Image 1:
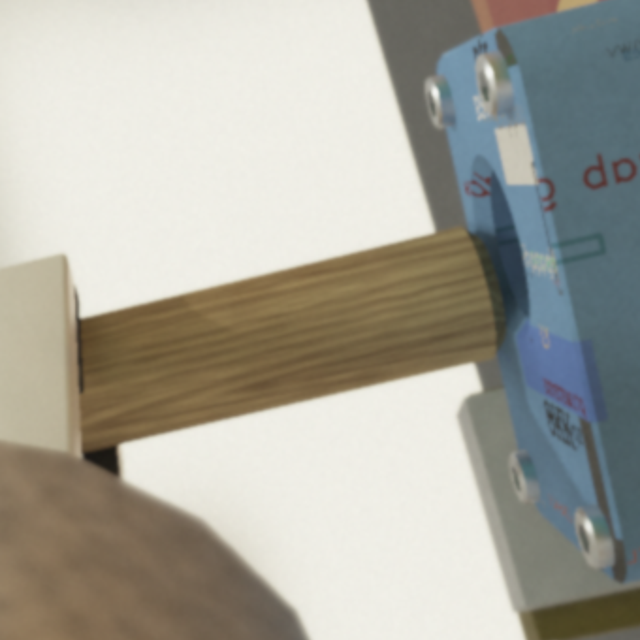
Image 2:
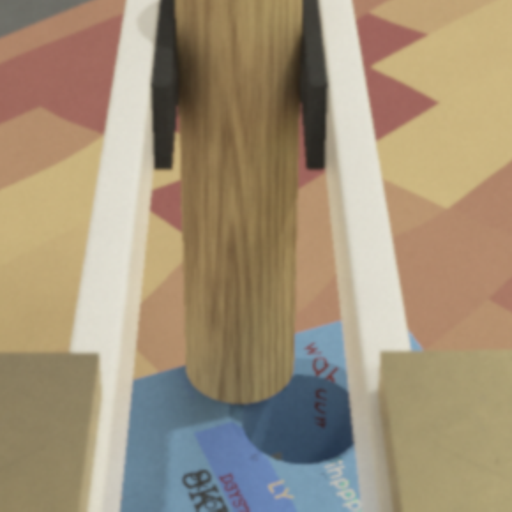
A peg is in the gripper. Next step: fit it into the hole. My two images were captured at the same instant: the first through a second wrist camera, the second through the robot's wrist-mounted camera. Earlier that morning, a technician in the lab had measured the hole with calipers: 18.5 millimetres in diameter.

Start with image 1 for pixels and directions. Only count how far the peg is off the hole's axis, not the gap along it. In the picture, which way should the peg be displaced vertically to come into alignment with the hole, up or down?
Up
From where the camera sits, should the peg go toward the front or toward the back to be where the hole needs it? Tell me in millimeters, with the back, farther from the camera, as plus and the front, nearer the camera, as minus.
-11 mm
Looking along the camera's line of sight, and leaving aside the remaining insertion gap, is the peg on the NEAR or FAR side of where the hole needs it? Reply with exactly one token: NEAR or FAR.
FAR
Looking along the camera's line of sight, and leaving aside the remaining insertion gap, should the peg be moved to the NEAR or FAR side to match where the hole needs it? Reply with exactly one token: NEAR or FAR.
NEAR
